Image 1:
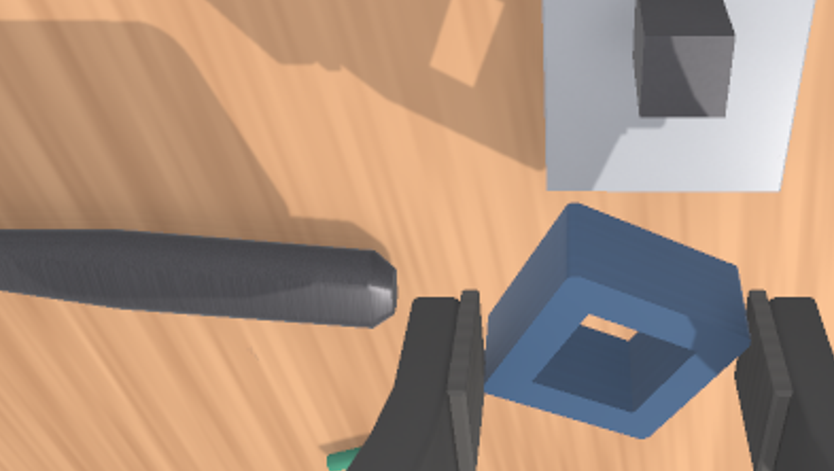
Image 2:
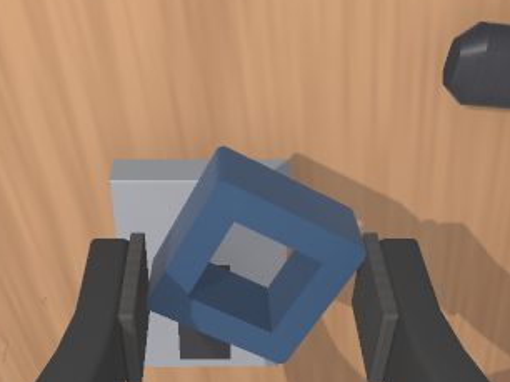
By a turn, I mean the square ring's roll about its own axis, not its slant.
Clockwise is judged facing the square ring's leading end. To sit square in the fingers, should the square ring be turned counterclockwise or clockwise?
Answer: Clockwise
